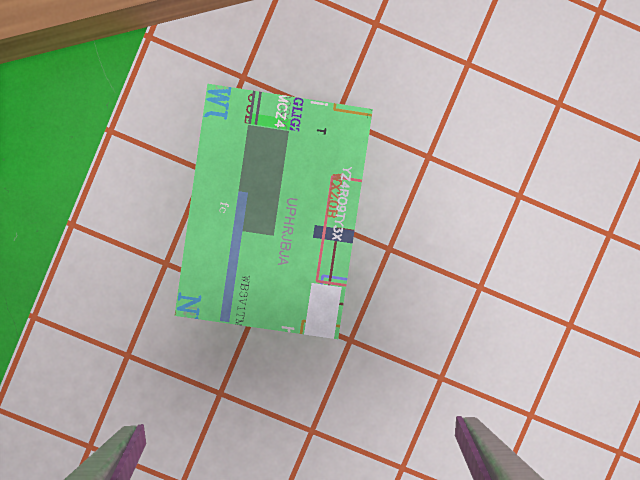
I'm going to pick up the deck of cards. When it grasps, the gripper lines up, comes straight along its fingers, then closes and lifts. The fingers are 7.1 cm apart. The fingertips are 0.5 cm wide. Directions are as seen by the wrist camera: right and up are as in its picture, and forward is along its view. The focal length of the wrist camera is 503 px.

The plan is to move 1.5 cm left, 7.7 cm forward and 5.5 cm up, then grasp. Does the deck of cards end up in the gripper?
Yes.
